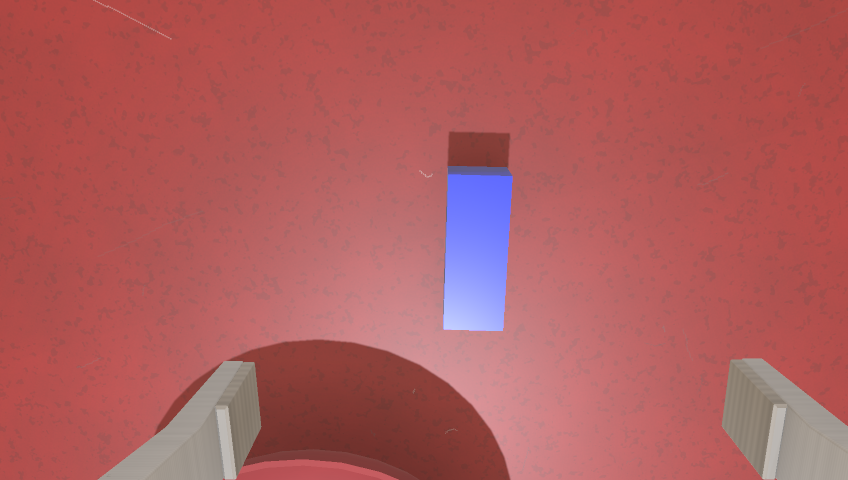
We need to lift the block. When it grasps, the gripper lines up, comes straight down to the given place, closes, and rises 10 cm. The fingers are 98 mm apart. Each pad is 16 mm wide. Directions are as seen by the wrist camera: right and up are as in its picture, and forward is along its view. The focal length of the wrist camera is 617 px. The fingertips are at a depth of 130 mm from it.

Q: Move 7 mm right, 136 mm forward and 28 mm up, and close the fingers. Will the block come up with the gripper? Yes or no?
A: Yes

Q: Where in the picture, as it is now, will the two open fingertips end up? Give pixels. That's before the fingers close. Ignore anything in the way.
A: (358, 251) and (585, 248)

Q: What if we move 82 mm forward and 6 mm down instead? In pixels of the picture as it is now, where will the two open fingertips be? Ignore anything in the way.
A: (322, 351) and (607, 349)
